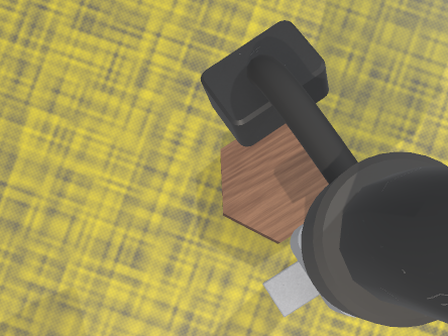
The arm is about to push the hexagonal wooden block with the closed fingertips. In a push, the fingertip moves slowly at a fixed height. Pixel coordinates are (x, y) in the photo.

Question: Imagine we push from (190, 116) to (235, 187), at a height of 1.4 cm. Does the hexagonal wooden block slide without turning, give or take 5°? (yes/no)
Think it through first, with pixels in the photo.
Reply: In the photo, it goes mostly down.
The center of mass is at (276, 180).
The push's line passes left of the center of mass.
Pushing down, left of the center of mass, turns it counterclockwise.
Answer: no
